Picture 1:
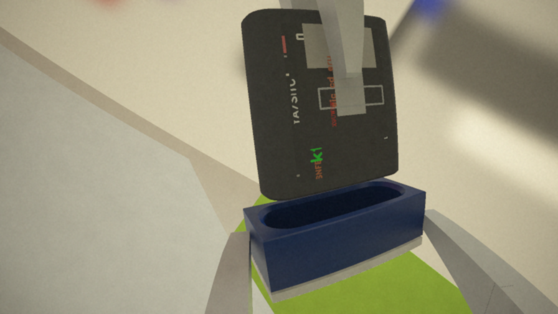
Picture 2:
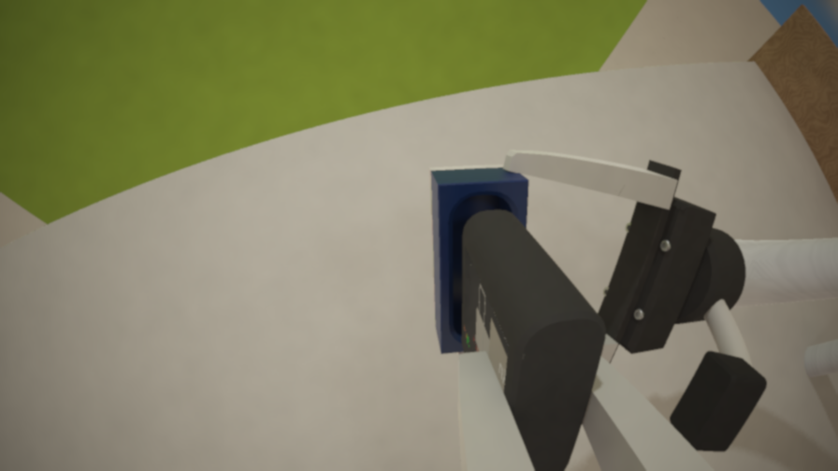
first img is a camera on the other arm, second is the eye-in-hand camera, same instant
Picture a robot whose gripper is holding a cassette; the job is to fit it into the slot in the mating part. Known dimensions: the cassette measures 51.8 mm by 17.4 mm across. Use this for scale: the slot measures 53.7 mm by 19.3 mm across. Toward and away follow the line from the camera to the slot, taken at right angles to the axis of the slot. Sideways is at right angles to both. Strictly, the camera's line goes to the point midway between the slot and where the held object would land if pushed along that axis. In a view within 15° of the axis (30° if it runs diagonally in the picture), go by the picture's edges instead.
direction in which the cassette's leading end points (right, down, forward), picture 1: [0.11, 0.98, 0.18]
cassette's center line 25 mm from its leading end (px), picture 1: (329, 108)
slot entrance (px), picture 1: (337, 201)
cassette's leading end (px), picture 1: (335, 181)
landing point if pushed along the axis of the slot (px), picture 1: (336, 201)
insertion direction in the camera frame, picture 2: [-0.08, -0.37, 0.92]
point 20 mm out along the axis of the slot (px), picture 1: (333, 145)
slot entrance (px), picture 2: (482, 275)
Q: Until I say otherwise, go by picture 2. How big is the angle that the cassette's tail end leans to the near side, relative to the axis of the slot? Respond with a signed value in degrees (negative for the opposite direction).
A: +0.5
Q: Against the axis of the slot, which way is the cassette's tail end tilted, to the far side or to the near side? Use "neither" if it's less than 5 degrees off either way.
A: neither
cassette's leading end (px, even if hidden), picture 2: (489, 288)
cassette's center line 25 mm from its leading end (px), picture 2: (510, 335)
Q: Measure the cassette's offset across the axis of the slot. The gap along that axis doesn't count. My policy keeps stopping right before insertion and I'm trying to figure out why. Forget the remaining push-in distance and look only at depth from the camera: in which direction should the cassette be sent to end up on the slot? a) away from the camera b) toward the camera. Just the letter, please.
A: b
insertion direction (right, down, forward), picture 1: [0.11, 0.98, 0.19]
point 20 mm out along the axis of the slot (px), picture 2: (498, 308)
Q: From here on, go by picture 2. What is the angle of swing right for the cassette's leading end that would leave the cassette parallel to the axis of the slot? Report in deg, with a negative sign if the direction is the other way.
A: -0.5
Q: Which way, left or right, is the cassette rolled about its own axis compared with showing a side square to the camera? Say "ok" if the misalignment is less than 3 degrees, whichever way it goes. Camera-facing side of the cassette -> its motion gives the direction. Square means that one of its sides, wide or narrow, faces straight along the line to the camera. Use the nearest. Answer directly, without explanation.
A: right
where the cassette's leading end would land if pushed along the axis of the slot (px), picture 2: (483, 277)
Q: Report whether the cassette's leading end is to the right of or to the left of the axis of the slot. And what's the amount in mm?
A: 0 mm
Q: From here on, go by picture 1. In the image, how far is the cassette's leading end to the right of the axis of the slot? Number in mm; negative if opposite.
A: 0
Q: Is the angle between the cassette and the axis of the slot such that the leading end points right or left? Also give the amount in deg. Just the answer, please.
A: 0.1 degrees right
